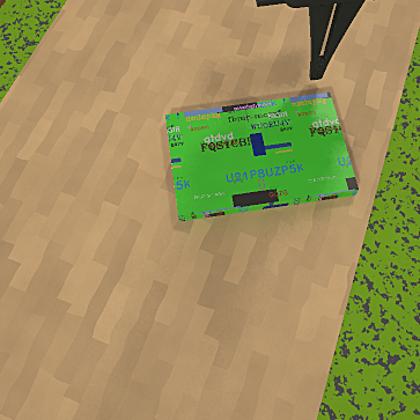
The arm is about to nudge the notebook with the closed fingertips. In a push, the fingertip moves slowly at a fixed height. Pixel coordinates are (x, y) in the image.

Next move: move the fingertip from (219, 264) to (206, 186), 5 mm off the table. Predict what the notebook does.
It slides, and turns clockwise by about 15° (seen from above).
